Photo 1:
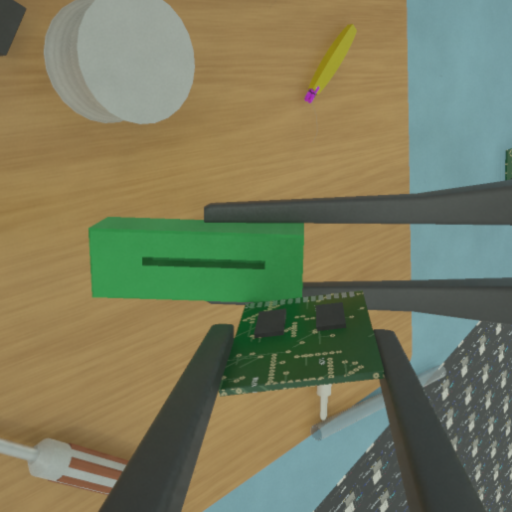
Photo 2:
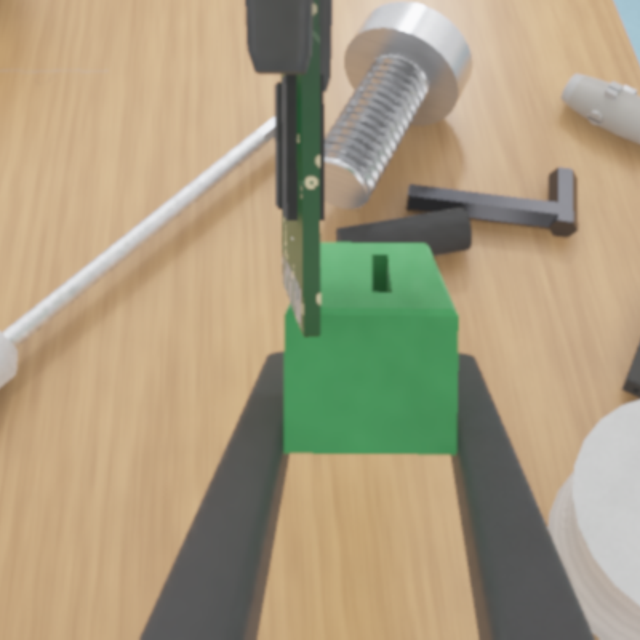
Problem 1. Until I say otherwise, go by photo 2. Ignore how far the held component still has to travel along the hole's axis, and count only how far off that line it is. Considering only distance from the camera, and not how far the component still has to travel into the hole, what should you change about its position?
Move it farther from the camera
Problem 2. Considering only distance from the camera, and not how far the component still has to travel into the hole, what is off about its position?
It is too close to the camera
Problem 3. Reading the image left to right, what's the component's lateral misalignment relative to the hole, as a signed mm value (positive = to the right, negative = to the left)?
-9.8 mm
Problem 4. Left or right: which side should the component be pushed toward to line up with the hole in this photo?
right
